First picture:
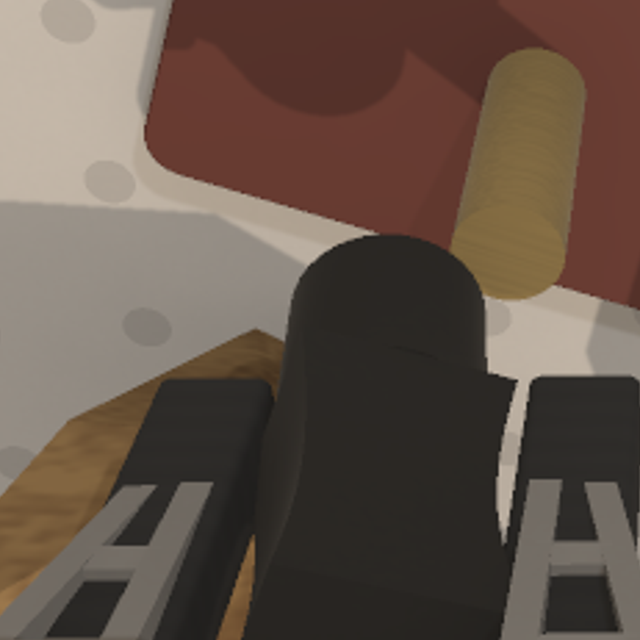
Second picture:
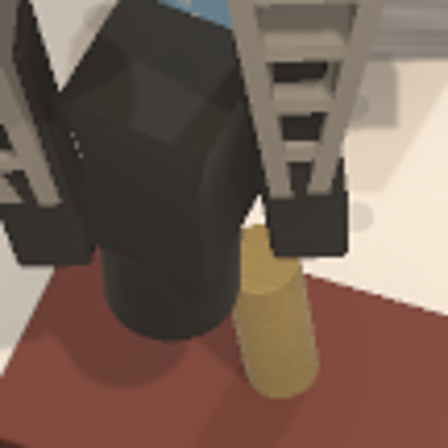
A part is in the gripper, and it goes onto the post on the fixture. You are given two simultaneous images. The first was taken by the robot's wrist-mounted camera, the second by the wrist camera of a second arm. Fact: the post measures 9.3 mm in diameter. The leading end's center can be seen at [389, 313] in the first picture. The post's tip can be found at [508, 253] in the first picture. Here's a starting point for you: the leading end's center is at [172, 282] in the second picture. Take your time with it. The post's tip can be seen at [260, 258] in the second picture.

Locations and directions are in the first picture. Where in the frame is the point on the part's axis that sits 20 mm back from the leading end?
[379, 468]
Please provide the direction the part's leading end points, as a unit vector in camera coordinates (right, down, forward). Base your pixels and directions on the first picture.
[-0.15, -0.51, 0.85]
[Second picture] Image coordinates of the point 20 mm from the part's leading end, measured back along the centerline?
[168, 187]
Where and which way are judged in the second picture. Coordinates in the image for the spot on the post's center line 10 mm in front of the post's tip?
[250, 214]
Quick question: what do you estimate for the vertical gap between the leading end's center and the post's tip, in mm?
2
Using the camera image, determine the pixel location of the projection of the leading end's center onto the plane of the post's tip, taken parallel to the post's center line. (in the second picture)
[175, 293]
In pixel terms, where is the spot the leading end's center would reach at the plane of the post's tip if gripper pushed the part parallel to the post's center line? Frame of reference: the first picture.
[393, 296]
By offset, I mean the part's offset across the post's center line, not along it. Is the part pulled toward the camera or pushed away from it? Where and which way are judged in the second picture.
pulled
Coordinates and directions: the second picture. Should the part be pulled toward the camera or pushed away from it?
pushed
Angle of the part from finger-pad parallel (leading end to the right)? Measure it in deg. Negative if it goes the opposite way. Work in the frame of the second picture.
-7
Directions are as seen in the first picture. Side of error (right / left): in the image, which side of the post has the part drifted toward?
Left
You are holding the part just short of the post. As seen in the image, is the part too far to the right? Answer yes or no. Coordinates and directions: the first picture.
No
